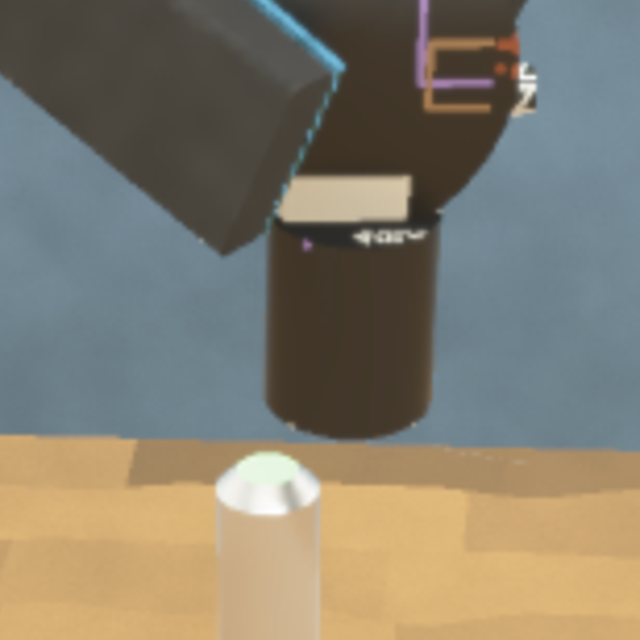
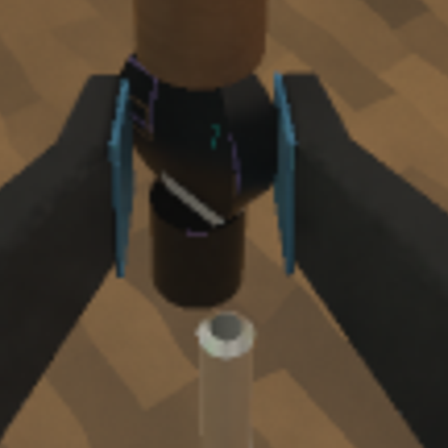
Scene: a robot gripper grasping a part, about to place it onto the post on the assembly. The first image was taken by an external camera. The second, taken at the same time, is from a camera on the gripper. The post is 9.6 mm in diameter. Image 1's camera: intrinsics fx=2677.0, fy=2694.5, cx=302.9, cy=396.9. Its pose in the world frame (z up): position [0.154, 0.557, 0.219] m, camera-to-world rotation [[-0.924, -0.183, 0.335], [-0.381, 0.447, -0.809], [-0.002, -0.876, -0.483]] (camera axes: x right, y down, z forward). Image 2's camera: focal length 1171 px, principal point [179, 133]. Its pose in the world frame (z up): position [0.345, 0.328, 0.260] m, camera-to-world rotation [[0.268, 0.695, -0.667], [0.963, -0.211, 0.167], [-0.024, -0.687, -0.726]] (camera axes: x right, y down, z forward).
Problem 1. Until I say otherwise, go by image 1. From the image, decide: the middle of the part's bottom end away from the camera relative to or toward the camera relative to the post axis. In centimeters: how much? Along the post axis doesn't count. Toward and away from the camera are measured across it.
Away, 0.02 cm
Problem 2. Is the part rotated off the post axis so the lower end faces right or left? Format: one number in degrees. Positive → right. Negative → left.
-1
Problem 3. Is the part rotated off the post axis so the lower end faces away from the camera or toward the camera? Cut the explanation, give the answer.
Away
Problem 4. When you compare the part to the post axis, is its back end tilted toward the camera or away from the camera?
Toward
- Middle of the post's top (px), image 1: [267, 468]
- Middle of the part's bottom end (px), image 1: [347, 397]
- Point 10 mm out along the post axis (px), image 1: [266, 372]
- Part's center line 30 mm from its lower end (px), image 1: [358, 94]
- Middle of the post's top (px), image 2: [226, 327]
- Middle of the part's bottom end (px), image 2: [197, 274]
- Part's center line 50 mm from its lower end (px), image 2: [200, 42]
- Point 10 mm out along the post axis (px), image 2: [226, 292]
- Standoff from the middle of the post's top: 0.74 cm
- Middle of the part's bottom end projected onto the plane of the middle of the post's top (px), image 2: [198, 300]
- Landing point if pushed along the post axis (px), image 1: [346, 467]
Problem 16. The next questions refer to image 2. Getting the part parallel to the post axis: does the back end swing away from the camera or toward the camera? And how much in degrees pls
Toward, 3 deg
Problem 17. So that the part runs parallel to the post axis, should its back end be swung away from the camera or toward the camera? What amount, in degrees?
Toward, 3 deg
